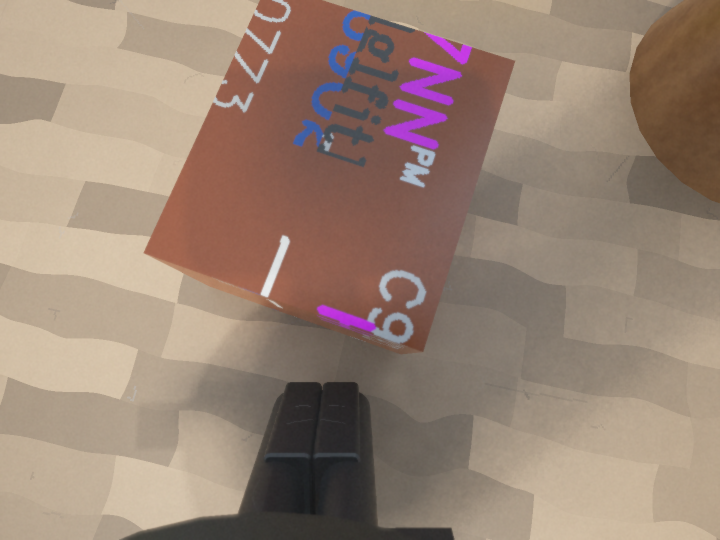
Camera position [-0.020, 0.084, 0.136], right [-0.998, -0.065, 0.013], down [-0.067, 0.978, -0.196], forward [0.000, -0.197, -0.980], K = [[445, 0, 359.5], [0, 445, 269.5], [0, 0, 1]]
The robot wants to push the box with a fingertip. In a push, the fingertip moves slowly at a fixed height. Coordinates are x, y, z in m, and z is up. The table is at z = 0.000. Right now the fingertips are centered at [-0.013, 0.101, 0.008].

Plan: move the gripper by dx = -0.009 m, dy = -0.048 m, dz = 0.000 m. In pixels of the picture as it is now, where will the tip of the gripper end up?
[367, 254]

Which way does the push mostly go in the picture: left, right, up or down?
up

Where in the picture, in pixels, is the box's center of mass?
[341, 189]

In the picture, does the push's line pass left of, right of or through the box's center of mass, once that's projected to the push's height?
Right of it

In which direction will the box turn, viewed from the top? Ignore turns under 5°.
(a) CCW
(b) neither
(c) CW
a
